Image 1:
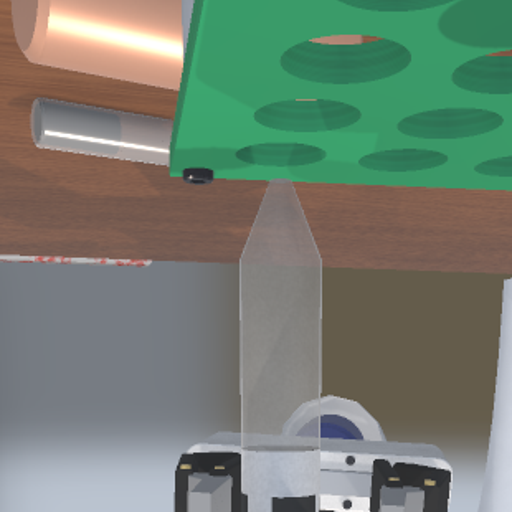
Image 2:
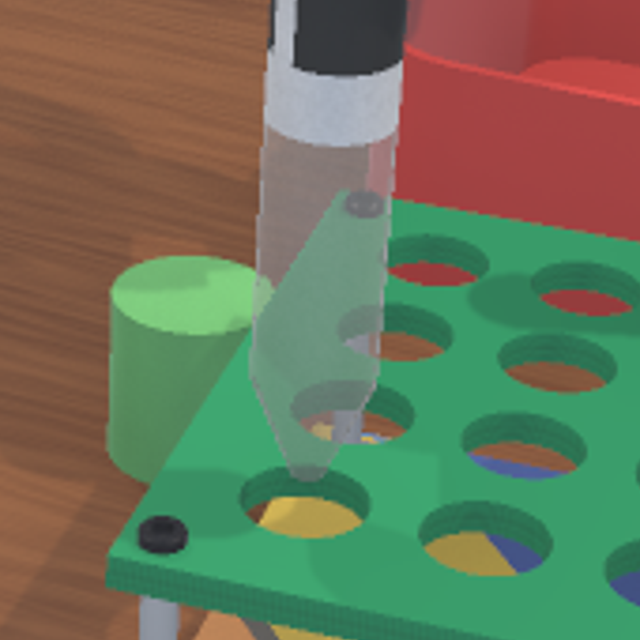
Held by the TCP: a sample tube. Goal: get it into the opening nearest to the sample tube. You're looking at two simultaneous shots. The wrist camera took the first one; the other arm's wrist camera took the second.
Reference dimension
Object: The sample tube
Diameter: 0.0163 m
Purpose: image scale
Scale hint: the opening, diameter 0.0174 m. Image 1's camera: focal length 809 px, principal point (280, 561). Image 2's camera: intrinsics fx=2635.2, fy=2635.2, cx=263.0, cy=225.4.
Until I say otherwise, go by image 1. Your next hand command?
It's lined up and straight, so guide it straight in.
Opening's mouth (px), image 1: (280, 155)
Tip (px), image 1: (280, 180)
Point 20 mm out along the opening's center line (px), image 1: (280, 266)
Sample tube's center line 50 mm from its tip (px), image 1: (280, 443)
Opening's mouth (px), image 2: (305, 500)
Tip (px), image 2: (306, 473)
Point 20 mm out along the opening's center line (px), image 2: (314, 368)
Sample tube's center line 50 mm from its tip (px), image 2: (330, 125)
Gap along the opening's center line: 4.4 mm
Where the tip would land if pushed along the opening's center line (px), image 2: (304, 502)
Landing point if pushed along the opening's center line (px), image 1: (280, 155)
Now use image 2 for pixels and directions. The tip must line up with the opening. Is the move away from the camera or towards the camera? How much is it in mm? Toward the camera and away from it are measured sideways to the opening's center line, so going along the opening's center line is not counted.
Away, 0.4 mm
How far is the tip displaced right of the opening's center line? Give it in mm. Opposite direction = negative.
0.0
